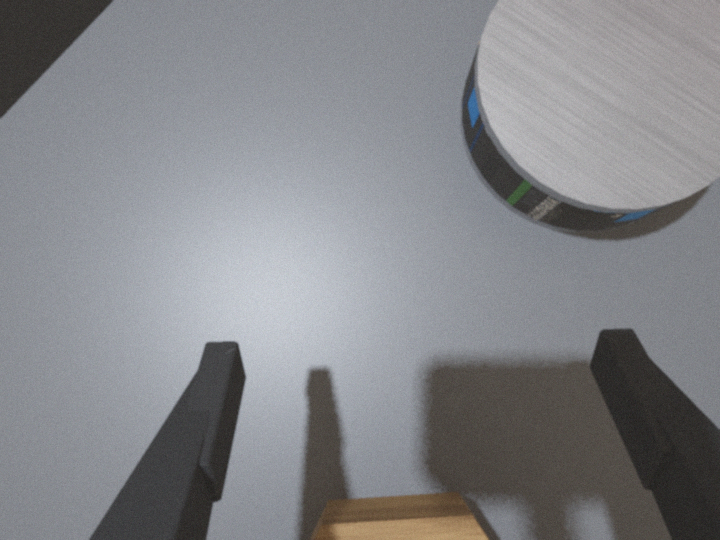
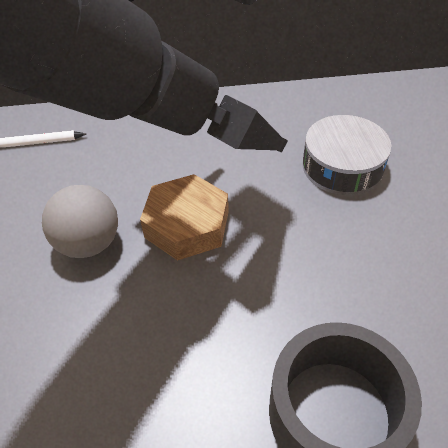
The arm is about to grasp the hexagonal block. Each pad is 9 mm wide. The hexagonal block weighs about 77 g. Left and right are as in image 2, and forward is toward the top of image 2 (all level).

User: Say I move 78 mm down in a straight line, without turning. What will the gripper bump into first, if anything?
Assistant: The table
